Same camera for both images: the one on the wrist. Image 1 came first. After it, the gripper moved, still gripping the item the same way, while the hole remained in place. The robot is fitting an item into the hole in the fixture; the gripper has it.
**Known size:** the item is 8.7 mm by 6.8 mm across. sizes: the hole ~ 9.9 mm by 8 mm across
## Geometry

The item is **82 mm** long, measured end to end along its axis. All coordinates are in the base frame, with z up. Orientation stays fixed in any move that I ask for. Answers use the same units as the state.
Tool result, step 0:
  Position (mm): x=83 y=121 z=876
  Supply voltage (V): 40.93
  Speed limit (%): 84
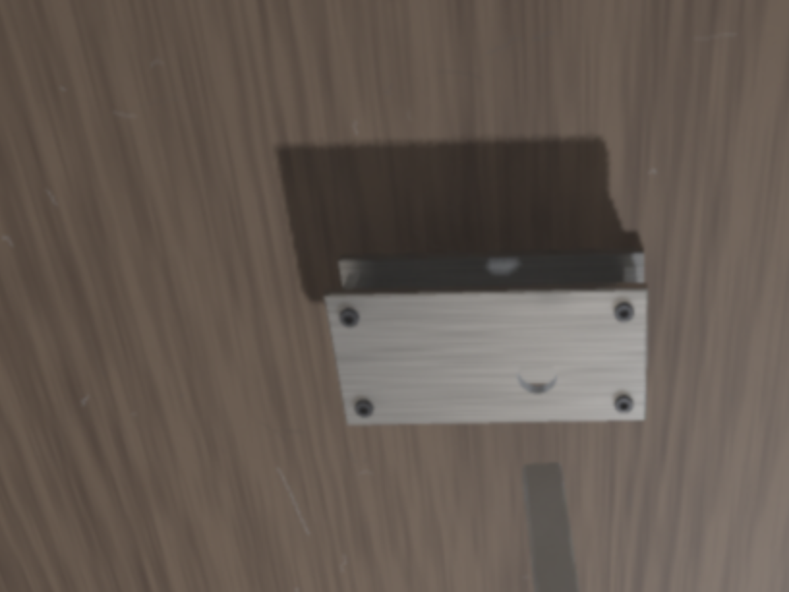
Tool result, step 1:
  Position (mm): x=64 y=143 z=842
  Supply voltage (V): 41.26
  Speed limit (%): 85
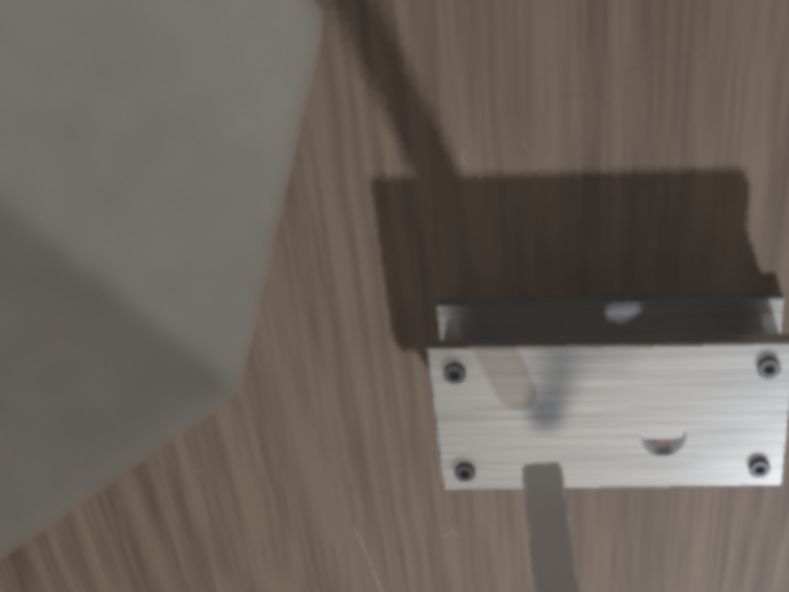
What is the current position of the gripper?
x=64 y=143 z=842
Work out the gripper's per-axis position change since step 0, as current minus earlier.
x=-19 y=22 z=-34
